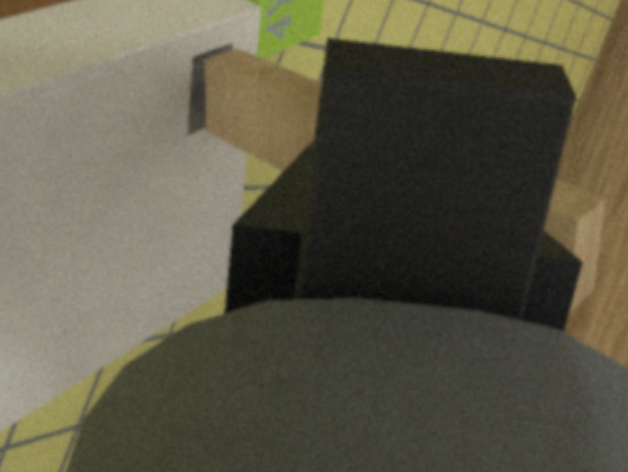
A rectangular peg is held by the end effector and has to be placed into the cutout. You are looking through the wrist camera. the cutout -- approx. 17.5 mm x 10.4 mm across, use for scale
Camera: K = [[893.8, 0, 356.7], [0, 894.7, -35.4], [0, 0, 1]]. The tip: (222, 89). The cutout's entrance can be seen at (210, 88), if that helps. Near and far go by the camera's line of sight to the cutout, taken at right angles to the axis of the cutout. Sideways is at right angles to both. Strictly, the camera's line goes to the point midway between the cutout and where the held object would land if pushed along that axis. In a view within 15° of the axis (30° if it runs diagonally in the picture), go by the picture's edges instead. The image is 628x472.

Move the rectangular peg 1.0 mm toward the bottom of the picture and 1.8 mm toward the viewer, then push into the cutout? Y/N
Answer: No. Swing the rectangular peg's tail end 4° toward the bottom of the picture and 6° away from the viewer, pivoting on its tip. Then make that move, and push it straight in.

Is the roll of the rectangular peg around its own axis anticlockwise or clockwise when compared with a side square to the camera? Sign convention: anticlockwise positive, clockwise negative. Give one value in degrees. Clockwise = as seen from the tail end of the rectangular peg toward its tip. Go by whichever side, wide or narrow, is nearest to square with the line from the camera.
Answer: 35

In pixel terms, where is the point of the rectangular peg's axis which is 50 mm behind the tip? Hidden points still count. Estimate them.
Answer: (422, 182)

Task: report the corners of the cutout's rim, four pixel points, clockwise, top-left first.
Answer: (192, 56), (233, 42), (226, 118), (187, 136)

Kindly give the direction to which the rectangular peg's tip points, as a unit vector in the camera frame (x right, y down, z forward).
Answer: [-0.75, -0.21, 0.63]

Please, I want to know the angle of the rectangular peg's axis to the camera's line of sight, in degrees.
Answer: 46°

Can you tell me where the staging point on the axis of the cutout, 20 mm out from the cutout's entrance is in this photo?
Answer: (282, 131)

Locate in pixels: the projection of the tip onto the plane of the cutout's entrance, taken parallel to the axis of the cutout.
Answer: (217, 87)

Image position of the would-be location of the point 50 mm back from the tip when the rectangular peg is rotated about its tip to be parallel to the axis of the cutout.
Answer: (425, 209)
